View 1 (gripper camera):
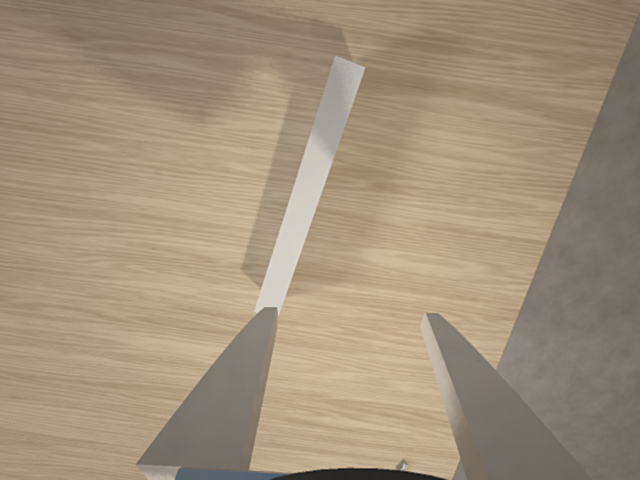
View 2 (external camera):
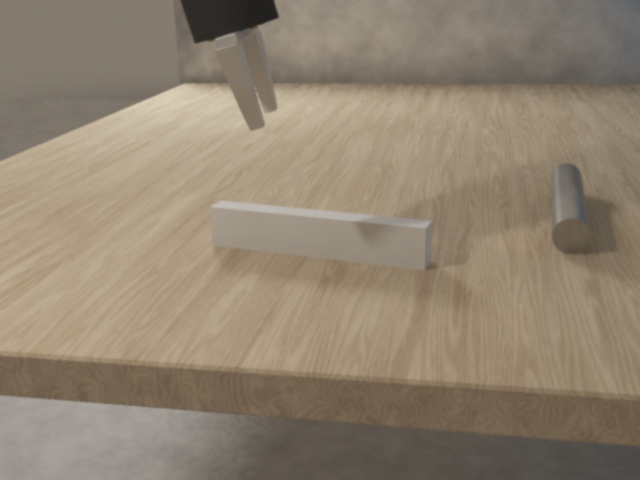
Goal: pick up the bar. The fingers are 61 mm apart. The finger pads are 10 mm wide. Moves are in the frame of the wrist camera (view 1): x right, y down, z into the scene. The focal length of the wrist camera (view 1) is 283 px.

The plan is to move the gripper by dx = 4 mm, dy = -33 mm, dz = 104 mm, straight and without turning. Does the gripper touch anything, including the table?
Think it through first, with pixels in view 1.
Path of the gripper's tip: (349, 316) to (341, 239)
Height above the table: 109 mm to -1 mm
After 76 mm, a finger hits the bar at (298, 256).
Answer: Yes

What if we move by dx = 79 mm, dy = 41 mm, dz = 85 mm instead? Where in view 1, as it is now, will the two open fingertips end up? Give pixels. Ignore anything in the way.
(403, 340) and (488, 343)

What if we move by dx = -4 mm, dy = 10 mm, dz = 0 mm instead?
(267, 336) and (412, 342)

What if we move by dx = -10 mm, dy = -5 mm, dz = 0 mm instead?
(253, 301) and (397, 306)

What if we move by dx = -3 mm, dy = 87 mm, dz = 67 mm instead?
(289, 418) and (381, 422)
